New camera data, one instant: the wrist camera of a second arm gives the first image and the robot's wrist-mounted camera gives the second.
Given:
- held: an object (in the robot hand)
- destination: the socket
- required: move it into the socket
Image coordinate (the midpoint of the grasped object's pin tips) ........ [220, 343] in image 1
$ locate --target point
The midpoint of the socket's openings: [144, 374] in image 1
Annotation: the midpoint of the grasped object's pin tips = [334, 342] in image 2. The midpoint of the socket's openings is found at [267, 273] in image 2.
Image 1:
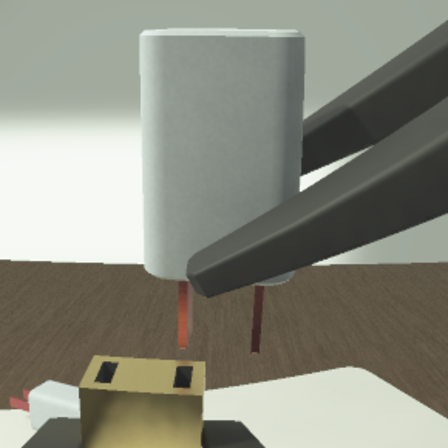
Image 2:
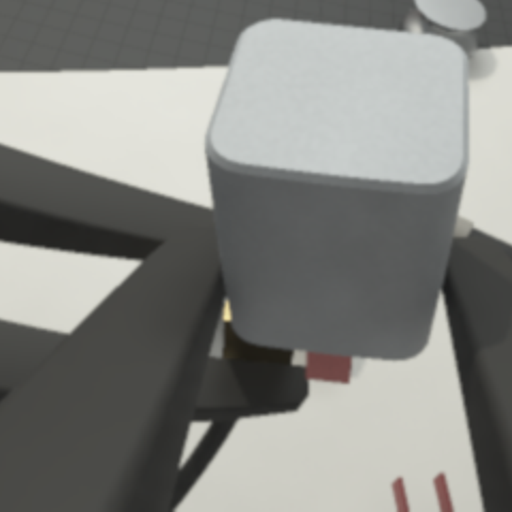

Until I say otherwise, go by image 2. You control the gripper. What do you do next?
Tilt the object's back end 6° to the right, pivoting on its tip. Turn it 5° anticlockwise, as seen from its back end. Shift the object 12 mm to the left and 11 mm away from the viewer. Then guide it straight in.

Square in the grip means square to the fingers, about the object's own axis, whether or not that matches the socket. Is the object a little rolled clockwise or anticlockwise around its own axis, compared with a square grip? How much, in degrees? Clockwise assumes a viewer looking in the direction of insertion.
clockwise, 5°

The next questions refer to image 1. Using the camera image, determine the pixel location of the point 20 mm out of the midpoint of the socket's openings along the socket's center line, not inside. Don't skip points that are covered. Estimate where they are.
[144, 259]

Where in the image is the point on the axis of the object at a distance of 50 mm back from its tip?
[226, 57]

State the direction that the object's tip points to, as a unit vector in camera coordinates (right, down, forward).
[0.01, 0.96, 0.27]

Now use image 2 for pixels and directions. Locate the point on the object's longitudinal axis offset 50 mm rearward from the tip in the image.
[343, 122]

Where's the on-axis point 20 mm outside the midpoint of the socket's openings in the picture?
[277, 201]

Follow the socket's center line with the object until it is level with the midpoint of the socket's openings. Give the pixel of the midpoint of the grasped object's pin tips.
[333, 345]

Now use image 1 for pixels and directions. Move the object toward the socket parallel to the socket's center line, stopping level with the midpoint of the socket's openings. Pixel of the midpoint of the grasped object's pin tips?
[220, 348]

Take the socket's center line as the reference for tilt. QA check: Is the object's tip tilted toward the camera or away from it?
The tip is tilted 6° away from the camera.

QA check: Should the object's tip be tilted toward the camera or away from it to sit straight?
The tip should be tilted 6° toward the camera.
